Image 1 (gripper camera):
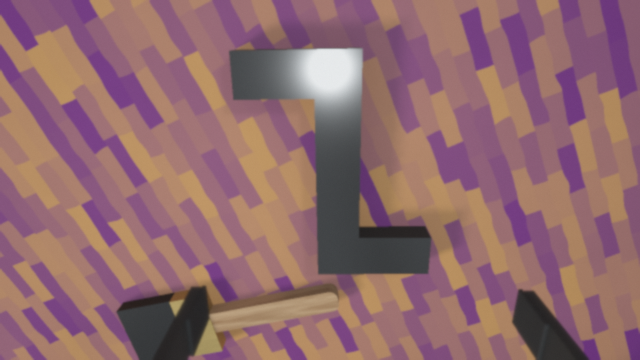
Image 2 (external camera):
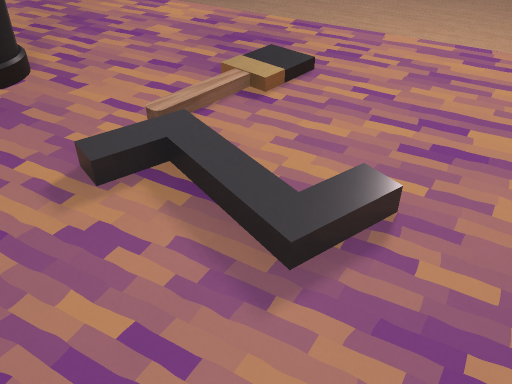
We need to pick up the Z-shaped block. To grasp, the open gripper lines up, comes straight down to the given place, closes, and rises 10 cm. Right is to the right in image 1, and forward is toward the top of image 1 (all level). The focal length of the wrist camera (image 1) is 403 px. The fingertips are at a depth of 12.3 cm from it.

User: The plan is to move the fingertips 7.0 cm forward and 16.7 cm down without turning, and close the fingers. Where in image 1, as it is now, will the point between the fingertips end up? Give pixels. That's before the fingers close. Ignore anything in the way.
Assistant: [343, 46]

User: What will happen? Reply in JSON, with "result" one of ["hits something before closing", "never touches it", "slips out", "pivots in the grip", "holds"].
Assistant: {"result": "hits something before closing"}

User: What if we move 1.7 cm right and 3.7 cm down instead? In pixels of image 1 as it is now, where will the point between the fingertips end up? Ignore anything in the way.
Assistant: [396, 244]

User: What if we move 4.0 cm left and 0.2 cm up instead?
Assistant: [228, 306]
